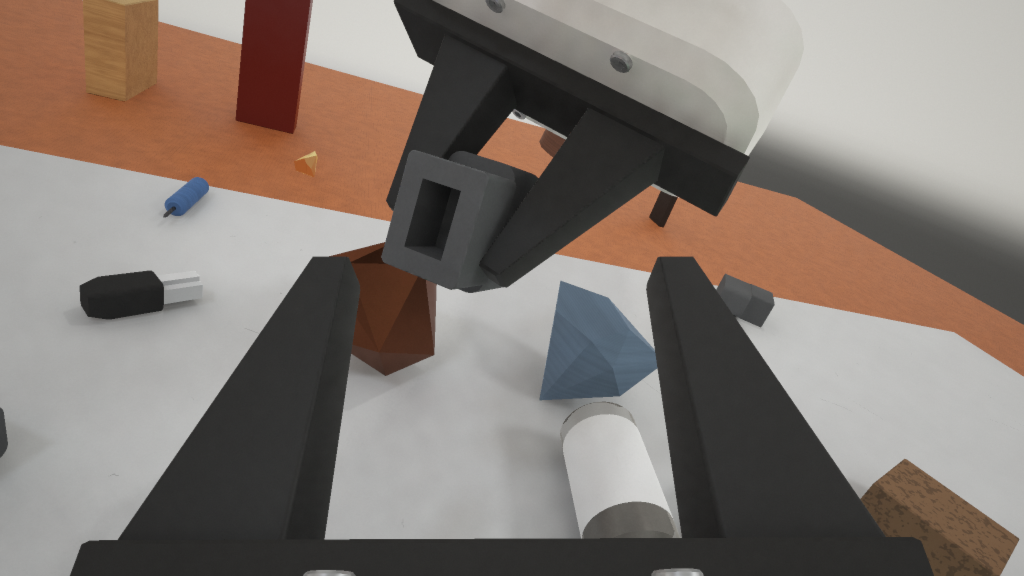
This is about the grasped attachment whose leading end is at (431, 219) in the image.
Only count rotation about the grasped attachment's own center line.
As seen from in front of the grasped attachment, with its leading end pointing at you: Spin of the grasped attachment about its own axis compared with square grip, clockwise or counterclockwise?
counterclockwise

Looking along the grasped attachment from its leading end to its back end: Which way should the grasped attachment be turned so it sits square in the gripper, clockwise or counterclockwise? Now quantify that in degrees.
clockwise, 11.6°

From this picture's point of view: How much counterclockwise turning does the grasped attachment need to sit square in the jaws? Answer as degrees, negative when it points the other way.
-11.6

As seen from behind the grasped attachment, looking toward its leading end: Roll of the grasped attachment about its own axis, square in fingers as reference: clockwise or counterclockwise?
clockwise
